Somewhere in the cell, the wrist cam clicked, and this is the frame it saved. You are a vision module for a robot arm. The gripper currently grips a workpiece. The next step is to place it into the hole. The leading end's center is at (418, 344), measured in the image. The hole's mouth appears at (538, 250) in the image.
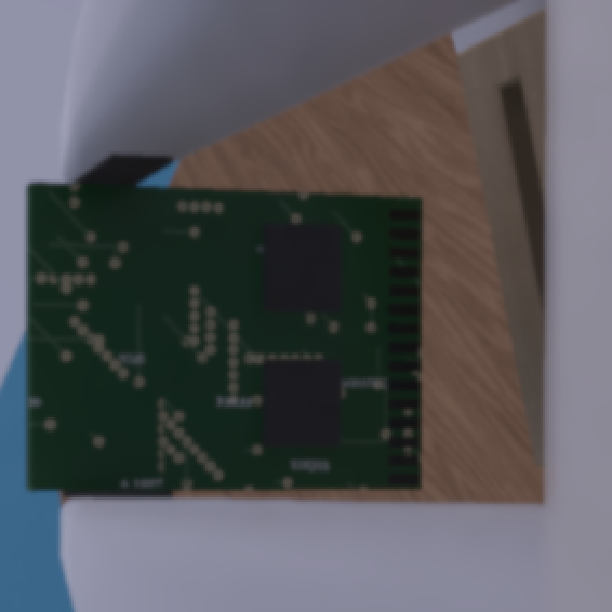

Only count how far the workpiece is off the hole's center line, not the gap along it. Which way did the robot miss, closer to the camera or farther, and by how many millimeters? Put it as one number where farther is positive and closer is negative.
+13 mm

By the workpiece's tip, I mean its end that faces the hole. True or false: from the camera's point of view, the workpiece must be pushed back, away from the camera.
False

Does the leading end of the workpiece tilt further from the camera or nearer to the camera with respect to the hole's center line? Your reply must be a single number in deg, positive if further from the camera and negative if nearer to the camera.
-1

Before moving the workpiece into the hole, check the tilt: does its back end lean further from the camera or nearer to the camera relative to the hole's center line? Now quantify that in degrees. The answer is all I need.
Further, 1 degree

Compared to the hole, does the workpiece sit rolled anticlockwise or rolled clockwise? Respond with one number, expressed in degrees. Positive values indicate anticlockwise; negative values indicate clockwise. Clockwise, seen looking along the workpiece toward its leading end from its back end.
0

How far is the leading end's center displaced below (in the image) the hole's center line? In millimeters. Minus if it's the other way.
7

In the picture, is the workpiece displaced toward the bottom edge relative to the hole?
Yes

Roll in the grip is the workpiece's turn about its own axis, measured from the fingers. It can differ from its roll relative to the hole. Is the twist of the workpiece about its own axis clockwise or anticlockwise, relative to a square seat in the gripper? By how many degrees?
0 degrees
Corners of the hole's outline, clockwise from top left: (496, 89), (518, 79), (581, 414), (558, 415)
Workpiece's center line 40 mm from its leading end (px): (59, 338)
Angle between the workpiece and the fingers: 90 degrees
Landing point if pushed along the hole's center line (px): (464, 334)
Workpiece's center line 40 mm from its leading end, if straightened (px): (69, 423)
